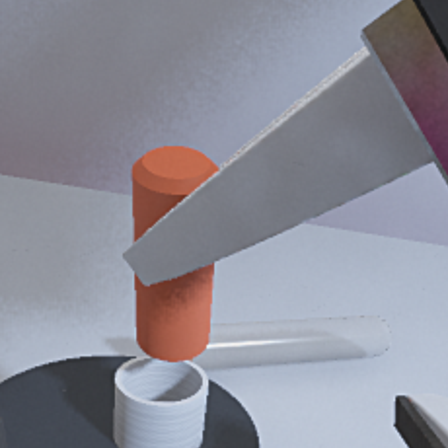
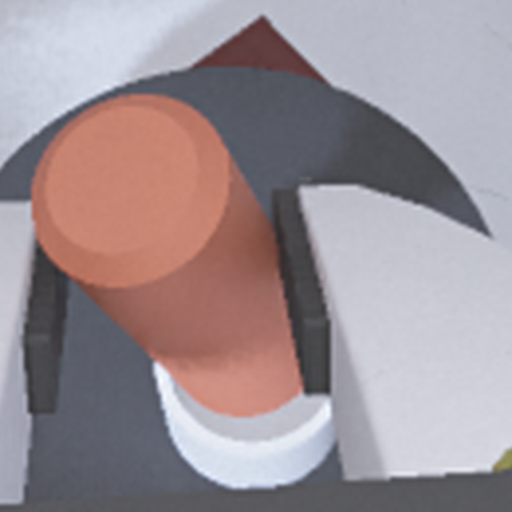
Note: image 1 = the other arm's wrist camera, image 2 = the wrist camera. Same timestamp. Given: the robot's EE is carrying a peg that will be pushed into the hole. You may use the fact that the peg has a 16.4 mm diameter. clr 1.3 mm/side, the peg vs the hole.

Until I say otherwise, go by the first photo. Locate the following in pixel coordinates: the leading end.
(172, 343)
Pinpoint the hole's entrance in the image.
(162, 378)
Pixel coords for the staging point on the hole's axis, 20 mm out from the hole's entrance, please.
(167, 303)
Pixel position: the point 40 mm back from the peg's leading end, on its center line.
(176, 186)
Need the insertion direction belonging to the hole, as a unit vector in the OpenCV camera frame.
[-0.12, 0.85, 0.51]
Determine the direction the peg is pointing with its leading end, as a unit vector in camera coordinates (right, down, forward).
[-0.09, 0.73, 0.68]
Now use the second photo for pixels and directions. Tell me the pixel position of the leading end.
(251, 344)
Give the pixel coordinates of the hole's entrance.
(252, 357)
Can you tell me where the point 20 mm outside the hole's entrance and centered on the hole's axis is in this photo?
(249, 294)
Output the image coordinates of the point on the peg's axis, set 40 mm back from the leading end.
(140, 202)
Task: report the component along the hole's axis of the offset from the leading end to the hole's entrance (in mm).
10.2 mm
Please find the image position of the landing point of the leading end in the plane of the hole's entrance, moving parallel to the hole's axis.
(253, 373)
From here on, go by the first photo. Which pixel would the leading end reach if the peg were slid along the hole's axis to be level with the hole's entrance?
(169, 380)
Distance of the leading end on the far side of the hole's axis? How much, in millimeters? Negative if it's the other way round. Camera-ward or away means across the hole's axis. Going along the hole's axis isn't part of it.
-0.6
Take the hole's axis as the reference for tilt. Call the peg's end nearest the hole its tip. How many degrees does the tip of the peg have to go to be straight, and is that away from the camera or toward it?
12°, toward the camera
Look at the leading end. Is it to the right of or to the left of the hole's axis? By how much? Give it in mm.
right, 1.8 mm
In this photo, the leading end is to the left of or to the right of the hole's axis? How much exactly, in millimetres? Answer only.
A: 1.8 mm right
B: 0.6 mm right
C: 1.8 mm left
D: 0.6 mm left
A
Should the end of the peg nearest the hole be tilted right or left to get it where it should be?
left
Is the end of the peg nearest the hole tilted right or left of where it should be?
right
